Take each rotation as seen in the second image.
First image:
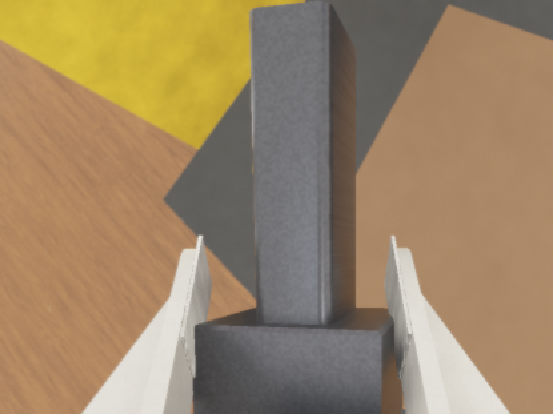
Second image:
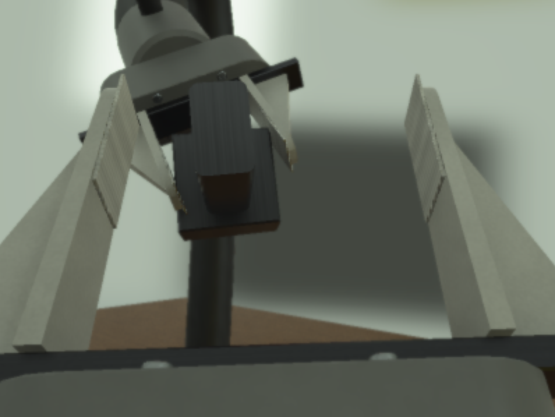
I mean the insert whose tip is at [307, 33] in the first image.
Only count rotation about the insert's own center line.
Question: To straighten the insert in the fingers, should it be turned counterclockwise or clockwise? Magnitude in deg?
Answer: Counterclockwise, 17°

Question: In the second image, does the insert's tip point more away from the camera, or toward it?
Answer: Toward

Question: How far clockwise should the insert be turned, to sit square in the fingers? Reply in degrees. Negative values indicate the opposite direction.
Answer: -17
